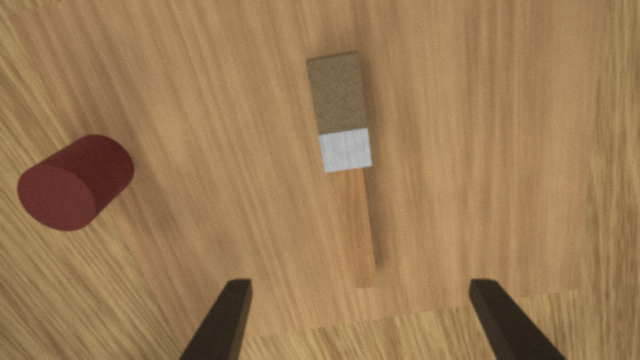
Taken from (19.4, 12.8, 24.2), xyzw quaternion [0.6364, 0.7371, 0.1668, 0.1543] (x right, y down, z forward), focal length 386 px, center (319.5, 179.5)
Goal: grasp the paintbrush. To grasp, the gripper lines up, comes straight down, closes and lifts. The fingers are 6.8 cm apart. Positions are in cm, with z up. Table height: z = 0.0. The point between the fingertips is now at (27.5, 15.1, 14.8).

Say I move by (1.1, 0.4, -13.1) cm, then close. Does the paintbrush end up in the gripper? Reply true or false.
false

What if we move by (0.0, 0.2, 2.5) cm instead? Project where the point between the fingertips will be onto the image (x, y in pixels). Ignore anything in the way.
(375, 352)

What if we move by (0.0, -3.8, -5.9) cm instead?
(266, 183)
